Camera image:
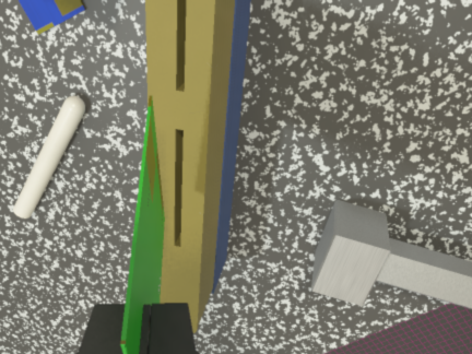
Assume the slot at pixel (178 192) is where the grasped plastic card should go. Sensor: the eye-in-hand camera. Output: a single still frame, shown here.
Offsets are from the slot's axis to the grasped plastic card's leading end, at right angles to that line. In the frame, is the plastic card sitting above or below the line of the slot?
Above

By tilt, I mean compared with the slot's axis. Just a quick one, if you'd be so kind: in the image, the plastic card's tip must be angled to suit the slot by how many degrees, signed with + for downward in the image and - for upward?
+16°

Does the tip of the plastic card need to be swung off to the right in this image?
Yes.

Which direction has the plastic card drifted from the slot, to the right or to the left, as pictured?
It has drifted to the right.

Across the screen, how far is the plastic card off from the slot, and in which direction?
3.0 mm to the right
